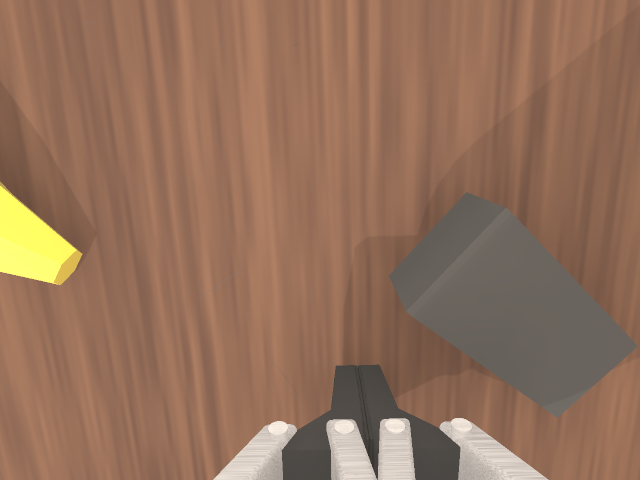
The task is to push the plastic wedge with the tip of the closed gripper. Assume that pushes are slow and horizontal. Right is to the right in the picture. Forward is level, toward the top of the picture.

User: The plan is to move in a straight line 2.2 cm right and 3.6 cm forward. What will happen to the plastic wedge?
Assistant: It slides, and turns clockwise by about 35° (seen from above).
